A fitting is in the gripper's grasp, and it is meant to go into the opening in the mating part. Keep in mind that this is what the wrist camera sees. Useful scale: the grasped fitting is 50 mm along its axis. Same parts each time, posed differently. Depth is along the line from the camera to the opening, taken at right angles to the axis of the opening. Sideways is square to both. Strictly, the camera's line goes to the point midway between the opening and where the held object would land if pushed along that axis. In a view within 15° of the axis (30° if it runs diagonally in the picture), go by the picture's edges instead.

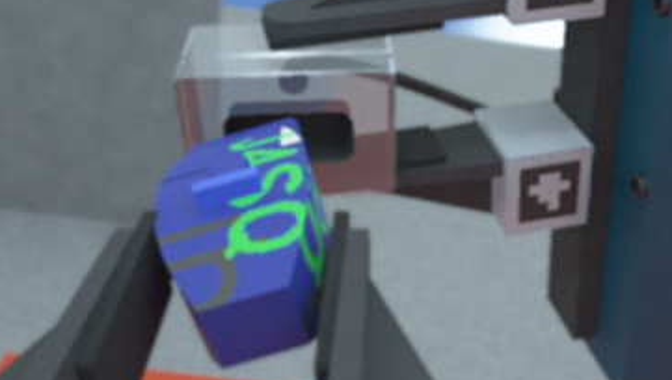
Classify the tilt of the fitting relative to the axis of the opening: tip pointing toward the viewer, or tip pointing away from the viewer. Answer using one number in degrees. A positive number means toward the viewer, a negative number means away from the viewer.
-3

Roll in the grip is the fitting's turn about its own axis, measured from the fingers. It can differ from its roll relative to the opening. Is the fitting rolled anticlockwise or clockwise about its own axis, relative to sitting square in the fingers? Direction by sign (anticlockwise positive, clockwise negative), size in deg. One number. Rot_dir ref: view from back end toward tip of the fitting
13

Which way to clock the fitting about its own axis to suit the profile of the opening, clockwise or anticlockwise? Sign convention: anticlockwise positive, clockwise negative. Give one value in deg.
-13
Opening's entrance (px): (289, 139)
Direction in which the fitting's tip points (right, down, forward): [-0.16, -0.53, 0.83]

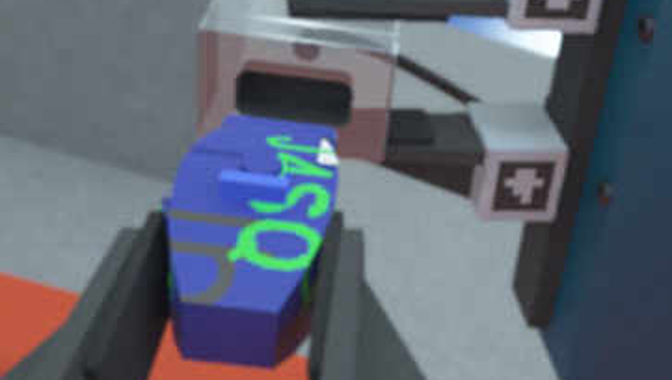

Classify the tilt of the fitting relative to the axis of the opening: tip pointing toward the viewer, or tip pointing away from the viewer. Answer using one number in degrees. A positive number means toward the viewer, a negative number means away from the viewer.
0

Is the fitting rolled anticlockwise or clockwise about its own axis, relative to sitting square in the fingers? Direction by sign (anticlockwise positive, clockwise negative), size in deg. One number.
-8

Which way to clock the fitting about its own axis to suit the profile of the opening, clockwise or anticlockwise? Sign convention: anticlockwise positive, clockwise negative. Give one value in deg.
0
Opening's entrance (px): (293, 99)
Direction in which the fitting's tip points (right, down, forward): [0.01, -0.58, 0.81]

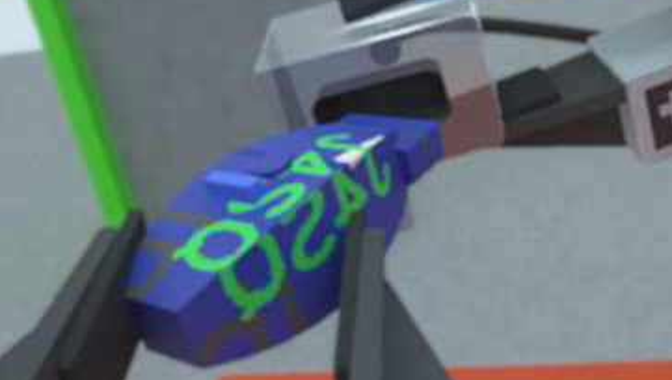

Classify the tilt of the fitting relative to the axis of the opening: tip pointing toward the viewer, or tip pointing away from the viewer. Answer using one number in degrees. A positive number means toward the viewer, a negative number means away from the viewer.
9

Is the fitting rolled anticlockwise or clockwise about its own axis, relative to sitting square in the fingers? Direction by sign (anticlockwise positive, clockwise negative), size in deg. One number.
16

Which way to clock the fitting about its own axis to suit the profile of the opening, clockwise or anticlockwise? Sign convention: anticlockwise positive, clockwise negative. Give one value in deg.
2
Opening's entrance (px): (381, 110)
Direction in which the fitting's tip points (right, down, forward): [0.56, -0.57, 0.60]

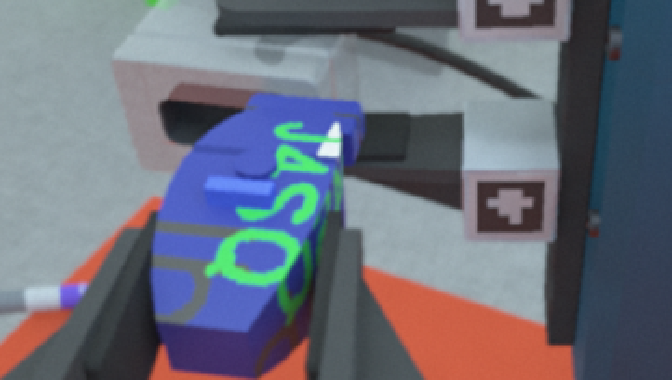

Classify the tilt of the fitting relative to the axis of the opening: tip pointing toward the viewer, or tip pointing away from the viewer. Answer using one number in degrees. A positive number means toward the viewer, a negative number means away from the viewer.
-2

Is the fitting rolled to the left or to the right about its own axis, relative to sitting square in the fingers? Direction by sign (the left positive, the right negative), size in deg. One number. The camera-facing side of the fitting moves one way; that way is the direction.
1

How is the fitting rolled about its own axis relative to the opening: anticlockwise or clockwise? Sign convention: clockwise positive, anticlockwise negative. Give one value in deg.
0
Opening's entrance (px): (220, 128)
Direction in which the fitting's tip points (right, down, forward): [0.17, -0.69, 0.71]

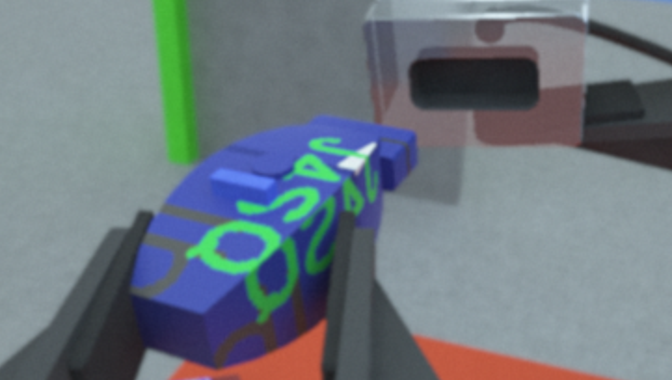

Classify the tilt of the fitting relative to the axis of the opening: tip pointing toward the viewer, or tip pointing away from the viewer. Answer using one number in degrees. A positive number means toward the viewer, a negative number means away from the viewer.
6

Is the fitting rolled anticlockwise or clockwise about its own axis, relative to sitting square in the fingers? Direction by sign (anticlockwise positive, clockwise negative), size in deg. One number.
4

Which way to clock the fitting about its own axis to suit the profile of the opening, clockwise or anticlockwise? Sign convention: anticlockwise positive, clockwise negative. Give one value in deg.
2
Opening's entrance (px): (473, 84)
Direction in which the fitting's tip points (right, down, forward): [0.44, -0.56, 0.71]
